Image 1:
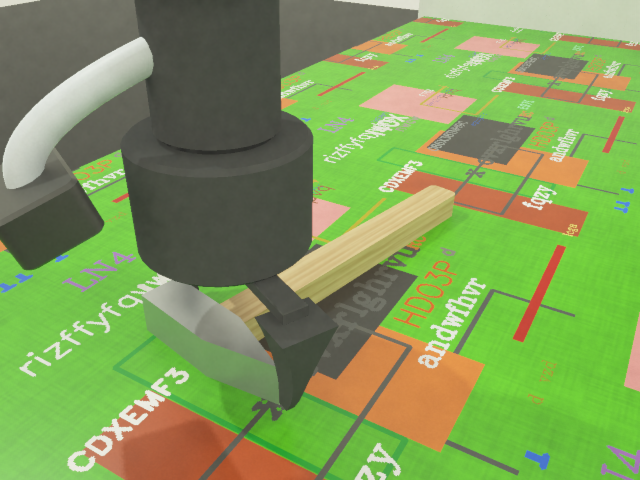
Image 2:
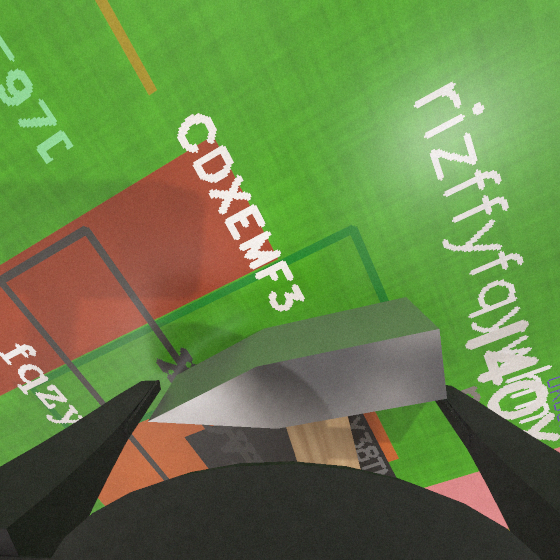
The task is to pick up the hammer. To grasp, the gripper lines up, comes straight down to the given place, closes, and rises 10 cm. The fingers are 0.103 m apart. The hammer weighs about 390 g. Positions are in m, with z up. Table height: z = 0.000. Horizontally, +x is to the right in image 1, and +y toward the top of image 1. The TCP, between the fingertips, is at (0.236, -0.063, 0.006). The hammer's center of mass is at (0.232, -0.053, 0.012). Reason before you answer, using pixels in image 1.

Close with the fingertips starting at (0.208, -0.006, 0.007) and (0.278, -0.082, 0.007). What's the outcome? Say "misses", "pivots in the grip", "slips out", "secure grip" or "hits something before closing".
Open fingertips: (199, 278) and (311, 365)
Their height above the table: 0.007 m
Way in: clear.
The fingers overlap it by 0.011 m from their tips.
Width at the pads: 0.021 m
Once gripped, the pads press on it about 5° from head-on.
Weight: about 390 g
Center of mass: (227, 320), 0.014 m horizontally from the middle of where it's gripped
The pads can hold that.
Answer: secure grip
